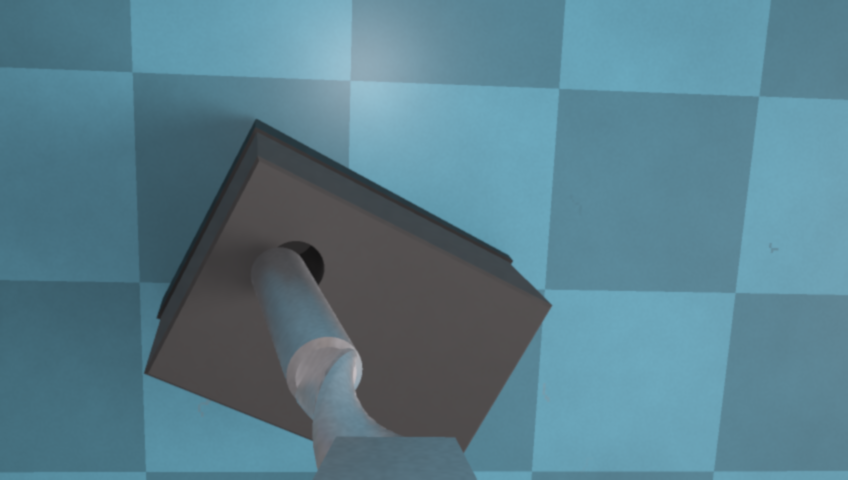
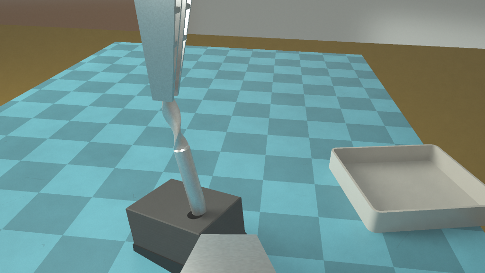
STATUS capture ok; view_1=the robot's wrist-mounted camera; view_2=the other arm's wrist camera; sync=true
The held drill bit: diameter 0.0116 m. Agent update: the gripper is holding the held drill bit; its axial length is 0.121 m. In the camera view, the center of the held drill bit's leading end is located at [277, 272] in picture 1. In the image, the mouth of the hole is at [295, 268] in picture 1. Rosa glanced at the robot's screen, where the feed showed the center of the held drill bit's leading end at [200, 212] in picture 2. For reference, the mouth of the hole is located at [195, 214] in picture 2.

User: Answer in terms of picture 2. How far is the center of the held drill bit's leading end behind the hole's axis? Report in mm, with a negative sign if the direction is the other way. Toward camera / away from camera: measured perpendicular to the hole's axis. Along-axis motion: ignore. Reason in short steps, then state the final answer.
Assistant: Picture 2: leading end at [200, 212], hole at [195, 214]
Picture 1: leading end at [277, 272], hole at [295, 268]
Let g be the gap along the axis, d the offset away from picture 2's camera, and s the offset to the right in picture 2
s ≈ 3.7 mm
In picture 2 it looks 0.8 mm out along the axis: 0.84 g + 0.54 d = 0.8
In picture 1 it looks 0.1 mm out along the axis: 0.3 g + 0.94 d + 0.14 s = 0.1
Solving: g = 1.6 mm, d = -0.9 mm
Final answer: -0.9
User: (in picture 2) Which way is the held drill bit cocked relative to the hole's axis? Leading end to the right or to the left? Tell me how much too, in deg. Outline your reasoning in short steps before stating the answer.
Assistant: Leading end at [200, 212]
50 mm back along its center line: [182, 152]
If it were straight, that would be at [190, 151]
The difference has a component of 7.7 px to the left
At about 1.45 px/mm, that's 7.7 / 1.45 = 5.3 mm
Its back end leans asin(5.3 / 50) = 6° that way, so its leading end points to the right
Final answer: right, 6°
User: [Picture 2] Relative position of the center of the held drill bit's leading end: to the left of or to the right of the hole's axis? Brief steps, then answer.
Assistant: Leading end at [200, 212], hole at [195, 214]
Gap along the axis ≈ 1.5 mm
Pushed straight in, it lands at [200, 214]
Its miss has a component of 4.9 px to the right
Scale that way ≈ 1.35 px/mm
Offset = 4.9 / 1.35 = 3.6 mm
Final answer: right
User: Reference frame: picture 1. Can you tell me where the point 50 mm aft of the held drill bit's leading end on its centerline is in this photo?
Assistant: [320, 363]
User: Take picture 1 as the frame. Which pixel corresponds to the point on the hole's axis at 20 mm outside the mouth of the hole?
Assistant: [300, 300]
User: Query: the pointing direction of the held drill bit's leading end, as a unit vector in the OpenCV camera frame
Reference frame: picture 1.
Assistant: [-0.30, -0.25, 0.92]
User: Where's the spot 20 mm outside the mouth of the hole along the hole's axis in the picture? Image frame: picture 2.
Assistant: [191, 191]
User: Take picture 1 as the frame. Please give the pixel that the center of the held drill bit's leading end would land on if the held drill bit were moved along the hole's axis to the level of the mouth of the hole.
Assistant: [277, 270]
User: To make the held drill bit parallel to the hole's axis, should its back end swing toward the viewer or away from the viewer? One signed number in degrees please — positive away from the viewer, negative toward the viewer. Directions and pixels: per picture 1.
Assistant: 0
